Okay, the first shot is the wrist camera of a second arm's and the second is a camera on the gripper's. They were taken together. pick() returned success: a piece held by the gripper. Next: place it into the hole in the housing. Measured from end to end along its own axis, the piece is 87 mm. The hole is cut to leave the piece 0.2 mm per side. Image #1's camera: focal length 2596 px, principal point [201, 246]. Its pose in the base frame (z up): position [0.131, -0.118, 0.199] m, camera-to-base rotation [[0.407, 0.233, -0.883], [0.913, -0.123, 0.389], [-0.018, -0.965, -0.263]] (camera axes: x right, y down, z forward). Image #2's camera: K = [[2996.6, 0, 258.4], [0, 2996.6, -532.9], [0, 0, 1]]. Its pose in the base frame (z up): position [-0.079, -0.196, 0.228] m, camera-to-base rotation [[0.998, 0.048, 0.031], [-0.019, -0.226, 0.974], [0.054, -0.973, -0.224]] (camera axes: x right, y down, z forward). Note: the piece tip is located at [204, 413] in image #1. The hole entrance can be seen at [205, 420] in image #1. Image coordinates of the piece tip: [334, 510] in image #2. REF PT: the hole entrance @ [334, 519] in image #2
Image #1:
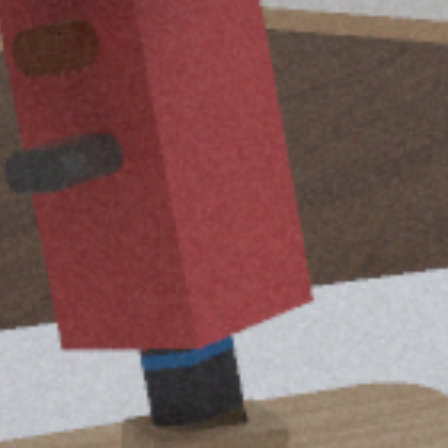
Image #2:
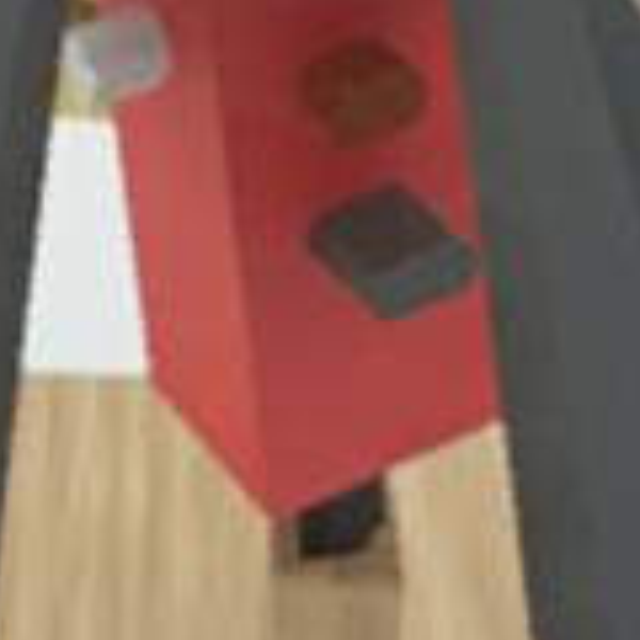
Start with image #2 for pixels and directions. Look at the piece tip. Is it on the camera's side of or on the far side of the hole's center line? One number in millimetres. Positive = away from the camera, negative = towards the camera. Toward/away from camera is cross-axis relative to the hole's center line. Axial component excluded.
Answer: 0.0
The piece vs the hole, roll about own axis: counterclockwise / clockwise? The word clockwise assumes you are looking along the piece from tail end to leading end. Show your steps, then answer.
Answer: Across its leading end, its midline runs from [304, 523] to [364, 497]
Matched to the hole, that would run from [300, 513] to [368, 506]
So it's rolled about 27° counterclockwise
Answer: Counterclockwise
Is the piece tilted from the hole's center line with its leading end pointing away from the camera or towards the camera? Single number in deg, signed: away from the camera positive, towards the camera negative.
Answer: 7
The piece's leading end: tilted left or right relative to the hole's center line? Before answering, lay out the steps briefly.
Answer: Leading end at [334, 510]
30 mm back along its center line: [284, 83]
If it were straight, that would be at [364, 55]
The difference has a component of 77.8 px left
At about 17.09 px/mm, that's 77.8 / 17.09 = 4.6 mm
Its tail end leans asin(4.6 / 30) = 9° that way, so its leading end points right
Answer: Right
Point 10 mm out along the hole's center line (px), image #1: [202, 310]
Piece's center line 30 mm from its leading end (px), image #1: [142, 75]
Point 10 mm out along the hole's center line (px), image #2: [344, 371]
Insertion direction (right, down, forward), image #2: [-0.05, 0.97, 0.22]
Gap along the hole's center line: 0.6 mm
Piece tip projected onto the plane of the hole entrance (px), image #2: [334, 519]
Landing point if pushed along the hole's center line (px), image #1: [204, 420]
